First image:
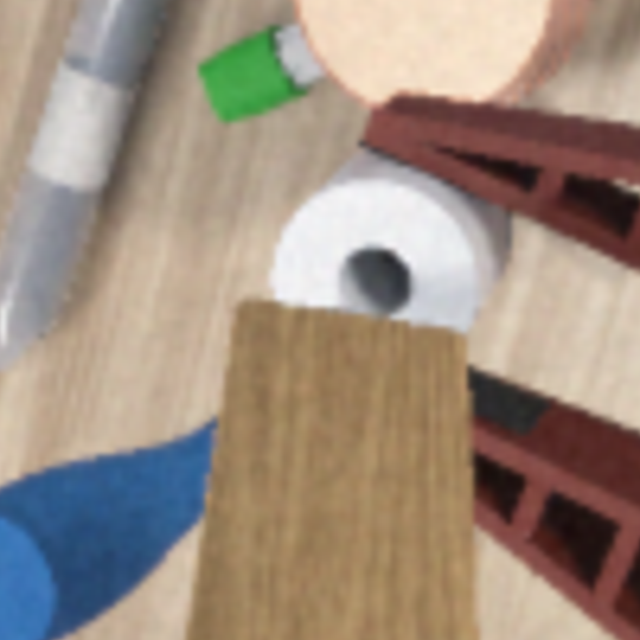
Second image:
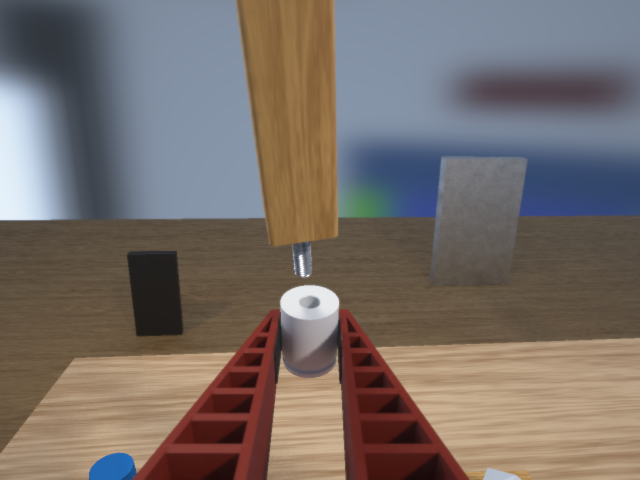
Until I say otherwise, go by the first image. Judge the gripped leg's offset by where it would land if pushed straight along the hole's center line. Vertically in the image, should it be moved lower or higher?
Higher
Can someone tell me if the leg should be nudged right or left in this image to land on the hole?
It should be nudged right.
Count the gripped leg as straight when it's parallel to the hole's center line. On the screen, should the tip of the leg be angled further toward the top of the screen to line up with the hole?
No
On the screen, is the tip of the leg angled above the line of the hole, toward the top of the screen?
Yes
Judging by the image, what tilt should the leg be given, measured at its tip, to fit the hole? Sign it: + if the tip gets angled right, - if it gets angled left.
10°
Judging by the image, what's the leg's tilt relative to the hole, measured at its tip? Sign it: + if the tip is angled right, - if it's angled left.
-10°
